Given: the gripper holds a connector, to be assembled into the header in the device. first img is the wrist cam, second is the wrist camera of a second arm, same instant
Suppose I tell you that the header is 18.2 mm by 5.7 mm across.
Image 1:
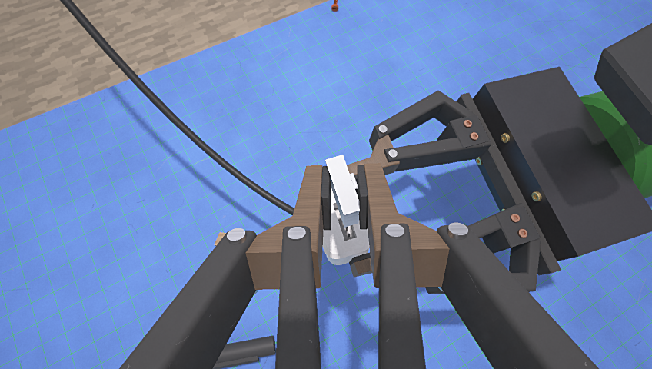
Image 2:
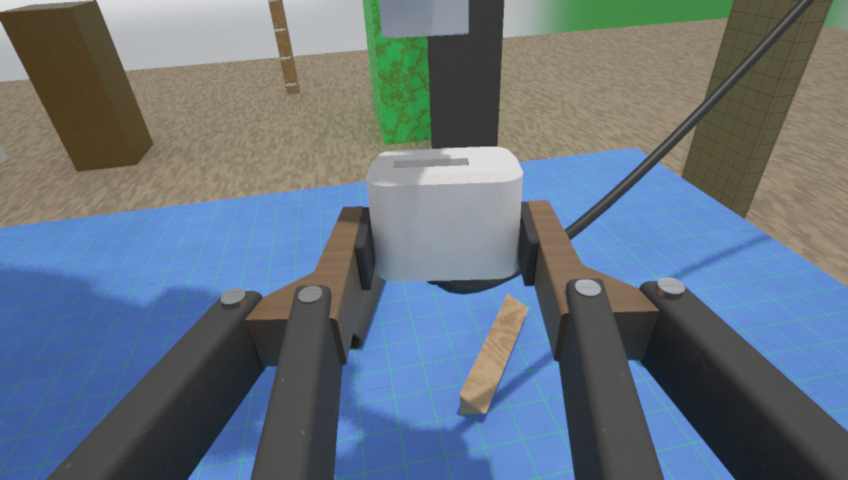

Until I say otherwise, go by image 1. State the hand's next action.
It's lined up and straight, so push it straight in.

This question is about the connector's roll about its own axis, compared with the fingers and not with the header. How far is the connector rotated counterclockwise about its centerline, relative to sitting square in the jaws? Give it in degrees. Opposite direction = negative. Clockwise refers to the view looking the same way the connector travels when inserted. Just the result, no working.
16
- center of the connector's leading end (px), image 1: (343, 203)
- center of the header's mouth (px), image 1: (344, 220)
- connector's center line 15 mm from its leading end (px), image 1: (343, 191)
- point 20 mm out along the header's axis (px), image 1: (344, 208)
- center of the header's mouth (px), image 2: (431, 162)
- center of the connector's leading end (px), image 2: (425, 35)
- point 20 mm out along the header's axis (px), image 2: (427, 76)
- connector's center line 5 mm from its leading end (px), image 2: (424, 8)
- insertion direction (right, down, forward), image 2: [0.05, 0.88, 0.47]
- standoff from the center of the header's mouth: 28 mm
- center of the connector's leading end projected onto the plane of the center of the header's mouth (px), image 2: (431, 162)
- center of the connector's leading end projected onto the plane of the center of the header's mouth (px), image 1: (344, 220)
